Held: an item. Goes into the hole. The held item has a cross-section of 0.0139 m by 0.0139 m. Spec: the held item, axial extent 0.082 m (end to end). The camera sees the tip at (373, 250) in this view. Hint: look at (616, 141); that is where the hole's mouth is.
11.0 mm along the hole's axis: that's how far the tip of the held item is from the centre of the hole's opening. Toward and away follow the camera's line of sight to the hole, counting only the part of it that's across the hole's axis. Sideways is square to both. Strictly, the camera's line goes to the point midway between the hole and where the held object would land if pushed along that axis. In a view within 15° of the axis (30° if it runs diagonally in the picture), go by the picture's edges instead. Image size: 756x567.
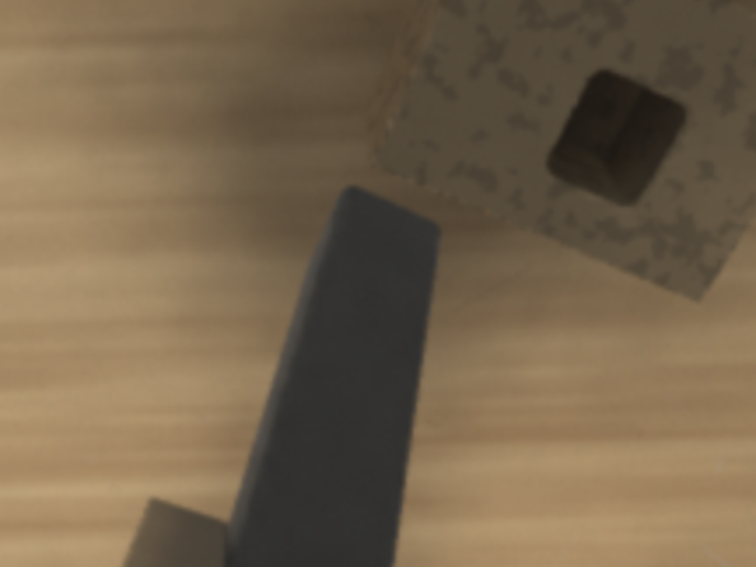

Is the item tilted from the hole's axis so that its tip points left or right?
right

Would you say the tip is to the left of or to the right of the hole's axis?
left

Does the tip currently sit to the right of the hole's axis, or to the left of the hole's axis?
left
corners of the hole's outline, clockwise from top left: (597, 65), (694, 109), (634, 212), (541, 172)
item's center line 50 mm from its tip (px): (323, 468)
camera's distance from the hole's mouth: 18.1 cm
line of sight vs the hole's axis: 21°
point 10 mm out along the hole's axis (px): (631, 167)
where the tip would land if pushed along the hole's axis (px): (370, 219)
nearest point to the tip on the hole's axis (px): (633, 170)
